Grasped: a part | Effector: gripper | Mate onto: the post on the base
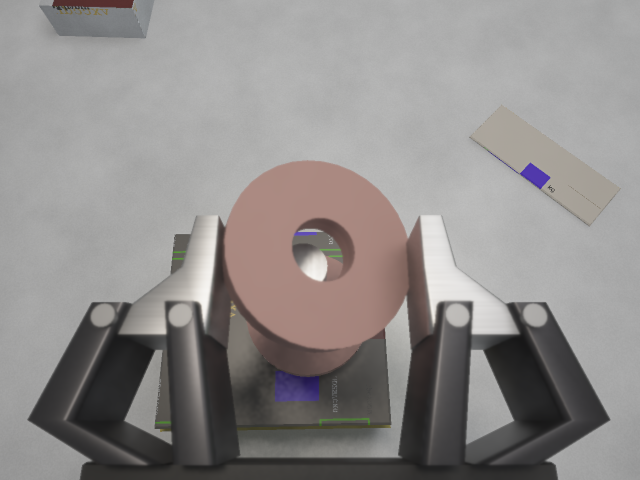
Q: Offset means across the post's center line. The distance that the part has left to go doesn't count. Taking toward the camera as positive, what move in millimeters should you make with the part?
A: -1.1 mm
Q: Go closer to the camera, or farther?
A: Farther.
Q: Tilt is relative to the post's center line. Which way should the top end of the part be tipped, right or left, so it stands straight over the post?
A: It should be tipped left.
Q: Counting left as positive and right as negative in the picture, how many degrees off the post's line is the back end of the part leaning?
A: -18°
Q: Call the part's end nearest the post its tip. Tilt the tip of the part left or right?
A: Right
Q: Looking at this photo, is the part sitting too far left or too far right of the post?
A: It's sitting too far right.
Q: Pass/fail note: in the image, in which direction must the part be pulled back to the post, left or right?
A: Left
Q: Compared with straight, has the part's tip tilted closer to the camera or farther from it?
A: Farther from the camera.
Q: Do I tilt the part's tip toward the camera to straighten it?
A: Yes.
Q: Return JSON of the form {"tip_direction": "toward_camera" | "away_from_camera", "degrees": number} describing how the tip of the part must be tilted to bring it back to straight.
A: {"tip_direction": "toward_camera", "degrees": 3}
